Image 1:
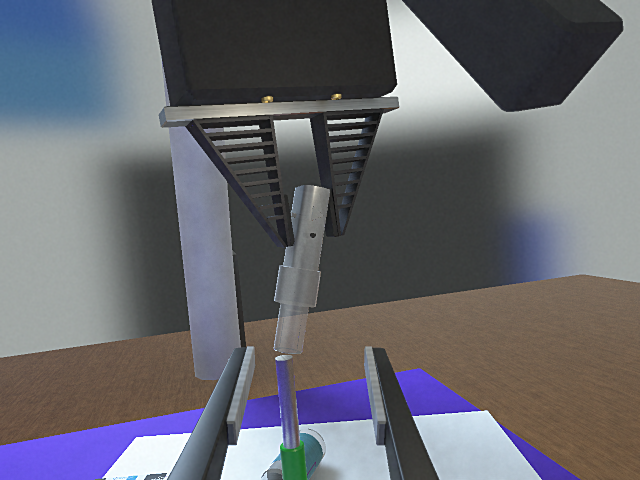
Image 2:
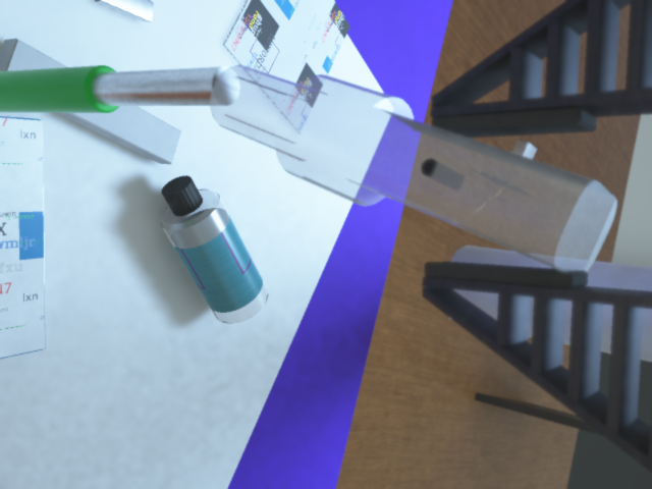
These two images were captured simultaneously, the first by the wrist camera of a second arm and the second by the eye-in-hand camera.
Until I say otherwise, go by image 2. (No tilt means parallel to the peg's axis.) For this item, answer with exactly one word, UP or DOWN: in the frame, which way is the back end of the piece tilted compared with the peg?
DOWN
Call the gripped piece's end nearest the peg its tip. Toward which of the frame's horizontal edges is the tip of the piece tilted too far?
Toward the top edge
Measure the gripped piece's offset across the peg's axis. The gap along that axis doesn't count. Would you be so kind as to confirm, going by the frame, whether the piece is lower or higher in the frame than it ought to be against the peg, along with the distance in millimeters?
Lower, 2 mm
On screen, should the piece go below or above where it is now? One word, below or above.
above
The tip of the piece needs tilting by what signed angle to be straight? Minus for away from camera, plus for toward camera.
+3°
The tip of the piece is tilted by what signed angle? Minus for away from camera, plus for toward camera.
-3°
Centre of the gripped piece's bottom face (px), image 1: (287, 350)
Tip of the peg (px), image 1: (283, 357)
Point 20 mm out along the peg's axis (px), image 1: (279, 315)
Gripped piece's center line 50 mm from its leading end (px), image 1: (303, 244)
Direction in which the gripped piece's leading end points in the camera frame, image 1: [-0.15, 0.99, -0.05]
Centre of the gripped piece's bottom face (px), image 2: (234, 97)
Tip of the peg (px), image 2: (226, 86)
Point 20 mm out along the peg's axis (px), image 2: (299, 84)
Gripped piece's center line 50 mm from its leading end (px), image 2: (434, 173)
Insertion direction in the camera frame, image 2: [-0.80, -0.13, 0.59]
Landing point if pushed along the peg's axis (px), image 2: (225, 97)
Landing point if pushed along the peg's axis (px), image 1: (288, 356)
